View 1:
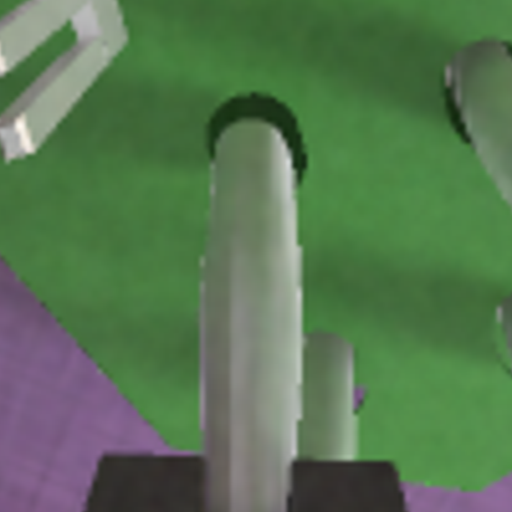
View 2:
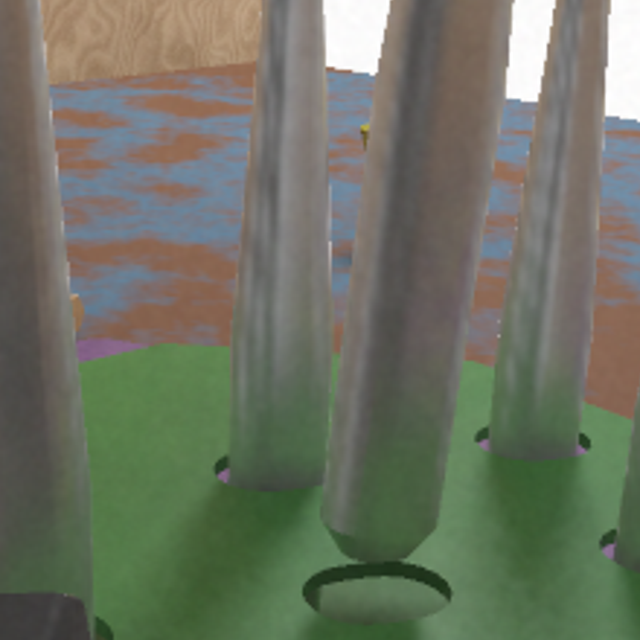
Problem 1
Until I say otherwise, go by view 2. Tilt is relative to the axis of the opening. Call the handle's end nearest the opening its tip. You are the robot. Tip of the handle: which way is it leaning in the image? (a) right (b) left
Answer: b

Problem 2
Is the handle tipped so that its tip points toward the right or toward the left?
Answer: Its tip points toward the left.

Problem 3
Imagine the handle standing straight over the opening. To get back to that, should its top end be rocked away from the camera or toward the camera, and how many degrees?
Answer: Toward the camera, 4 degrees.

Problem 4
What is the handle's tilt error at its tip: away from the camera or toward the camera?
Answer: The tip is off by 4° toward the camera.

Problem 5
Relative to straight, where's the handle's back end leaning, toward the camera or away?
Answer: It's leaning away from the camera.

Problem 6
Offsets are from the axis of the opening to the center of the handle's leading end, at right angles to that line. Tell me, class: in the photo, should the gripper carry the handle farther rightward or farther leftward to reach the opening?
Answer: It should carry it farther rightward.

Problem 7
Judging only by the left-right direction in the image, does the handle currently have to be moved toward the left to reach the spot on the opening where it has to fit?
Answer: No

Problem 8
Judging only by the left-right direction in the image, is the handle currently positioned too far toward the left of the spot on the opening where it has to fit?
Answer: Yes
